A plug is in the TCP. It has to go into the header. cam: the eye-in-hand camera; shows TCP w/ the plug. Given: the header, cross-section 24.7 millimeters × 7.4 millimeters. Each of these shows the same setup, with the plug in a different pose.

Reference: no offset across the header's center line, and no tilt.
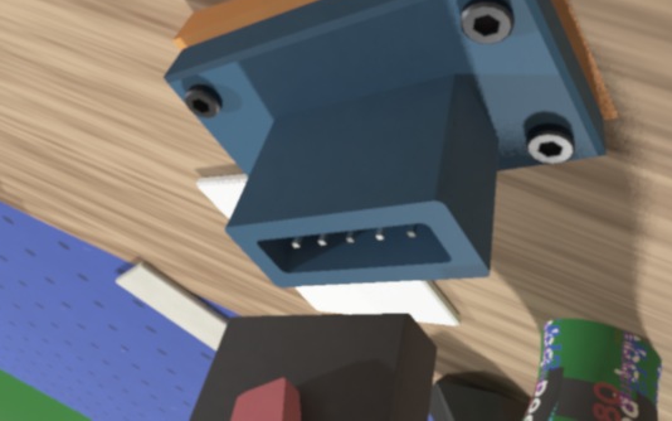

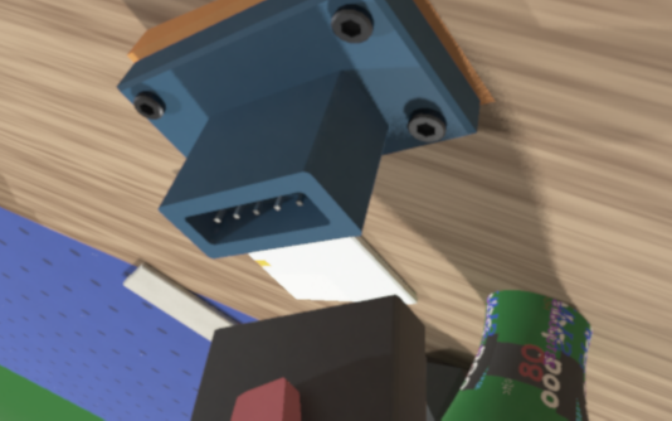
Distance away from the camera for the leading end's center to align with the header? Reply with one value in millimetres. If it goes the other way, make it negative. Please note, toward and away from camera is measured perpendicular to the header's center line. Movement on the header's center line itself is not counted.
13
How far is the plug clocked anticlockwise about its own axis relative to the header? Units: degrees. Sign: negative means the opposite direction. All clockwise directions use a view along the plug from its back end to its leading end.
-4

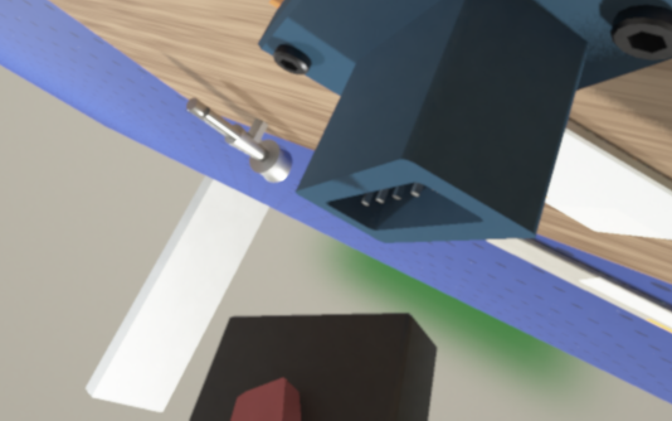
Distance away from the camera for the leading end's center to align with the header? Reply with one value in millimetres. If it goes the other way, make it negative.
-8
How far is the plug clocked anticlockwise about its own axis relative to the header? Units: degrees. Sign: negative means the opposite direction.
-29

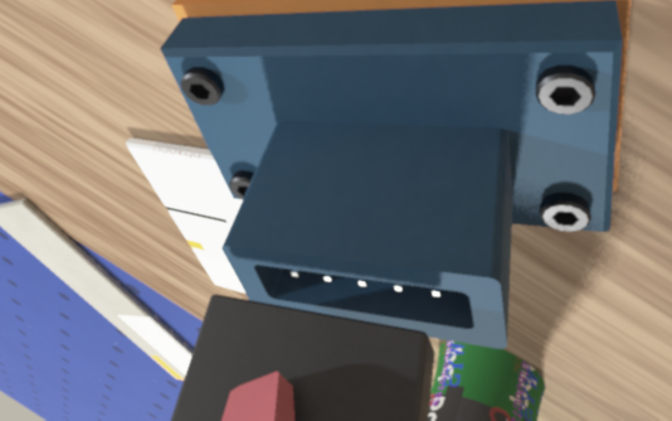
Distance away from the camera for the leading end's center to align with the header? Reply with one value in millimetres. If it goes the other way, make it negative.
1
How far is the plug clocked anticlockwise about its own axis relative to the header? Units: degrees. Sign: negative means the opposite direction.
-2

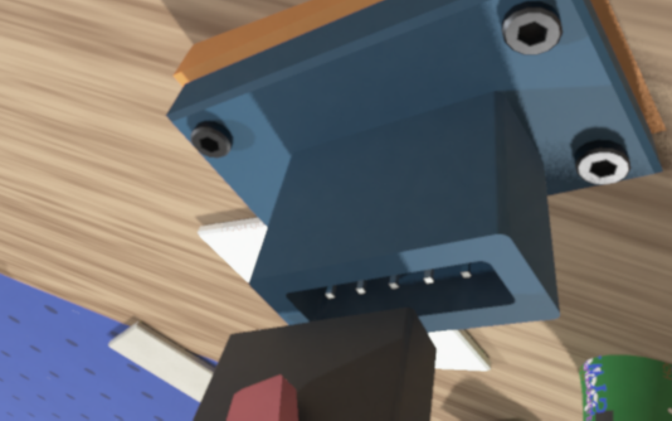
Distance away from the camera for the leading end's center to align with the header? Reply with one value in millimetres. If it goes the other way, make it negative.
-7
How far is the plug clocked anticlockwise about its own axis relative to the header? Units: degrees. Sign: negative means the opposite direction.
-2

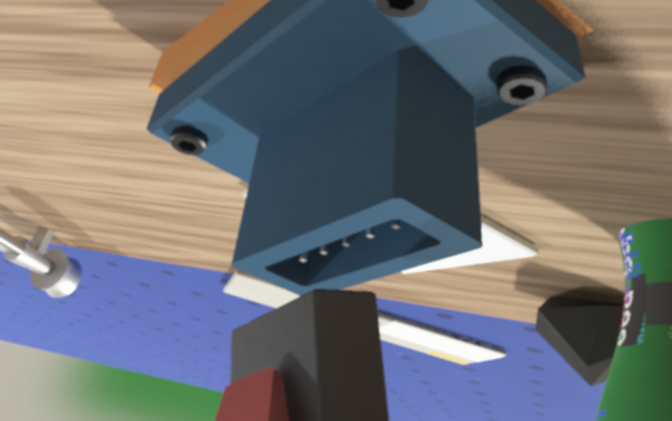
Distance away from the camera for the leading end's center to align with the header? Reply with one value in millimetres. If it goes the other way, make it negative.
4
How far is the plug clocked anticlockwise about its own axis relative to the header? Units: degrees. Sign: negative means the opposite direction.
15

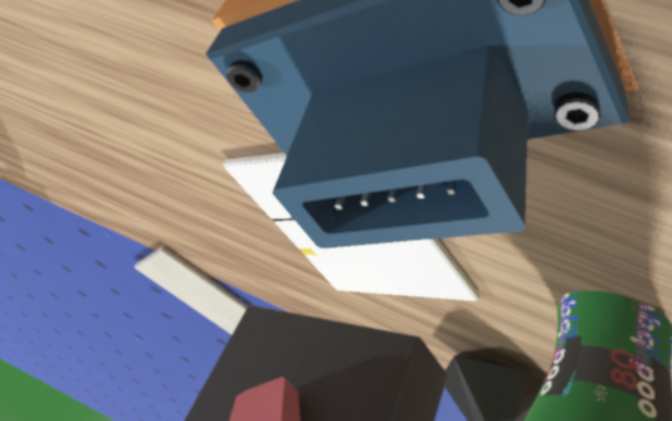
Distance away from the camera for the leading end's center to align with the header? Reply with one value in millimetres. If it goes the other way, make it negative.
1
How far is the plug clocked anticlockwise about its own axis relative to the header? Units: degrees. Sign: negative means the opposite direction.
0

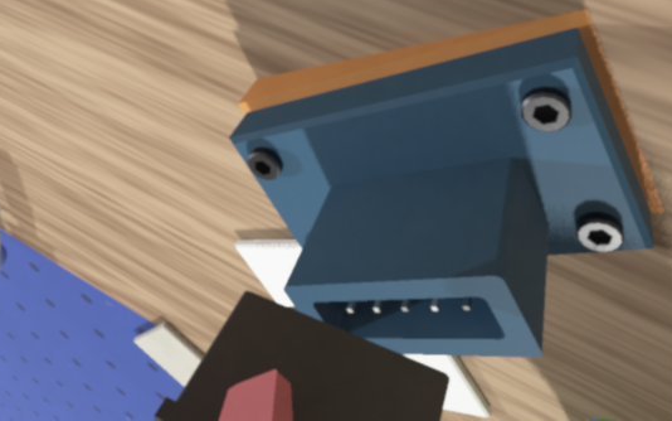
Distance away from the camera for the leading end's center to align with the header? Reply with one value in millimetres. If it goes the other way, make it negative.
6
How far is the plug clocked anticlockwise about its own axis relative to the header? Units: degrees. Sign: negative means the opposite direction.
-31
